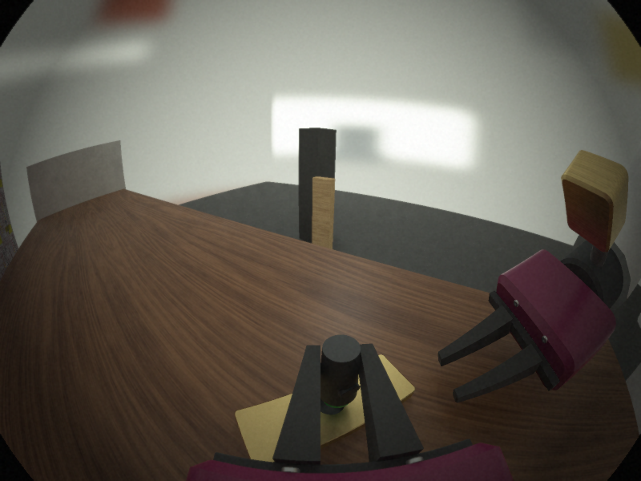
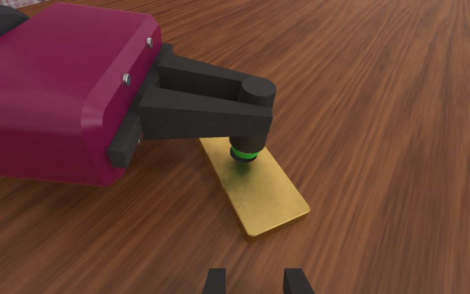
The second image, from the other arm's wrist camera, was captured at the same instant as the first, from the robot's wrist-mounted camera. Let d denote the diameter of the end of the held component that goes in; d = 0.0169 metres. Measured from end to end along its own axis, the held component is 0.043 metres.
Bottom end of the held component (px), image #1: (337, 396)
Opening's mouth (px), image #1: (330, 401)
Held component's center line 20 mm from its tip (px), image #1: (338, 377)
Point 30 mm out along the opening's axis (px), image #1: (333, 375)
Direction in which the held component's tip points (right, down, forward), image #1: [0.00, 0.93, 0.37]
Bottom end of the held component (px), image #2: (245, 148)
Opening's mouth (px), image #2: (243, 151)
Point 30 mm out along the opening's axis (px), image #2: (249, 114)
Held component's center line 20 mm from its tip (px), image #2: (251, 123)
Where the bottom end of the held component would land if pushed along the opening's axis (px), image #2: (244, 156)
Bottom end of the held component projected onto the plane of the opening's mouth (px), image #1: (336, 401)

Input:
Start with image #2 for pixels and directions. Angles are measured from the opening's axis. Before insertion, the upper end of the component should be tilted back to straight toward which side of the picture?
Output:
Left

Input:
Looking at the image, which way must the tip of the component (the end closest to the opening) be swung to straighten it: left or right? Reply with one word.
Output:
right

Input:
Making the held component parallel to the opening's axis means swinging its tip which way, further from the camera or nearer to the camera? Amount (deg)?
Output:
1.5° further

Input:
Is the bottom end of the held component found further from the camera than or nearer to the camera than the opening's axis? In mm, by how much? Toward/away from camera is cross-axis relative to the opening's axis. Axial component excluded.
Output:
3.3 mm nearer

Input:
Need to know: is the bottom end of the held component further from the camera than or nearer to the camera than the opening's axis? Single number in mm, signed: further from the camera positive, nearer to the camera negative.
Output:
-3.3
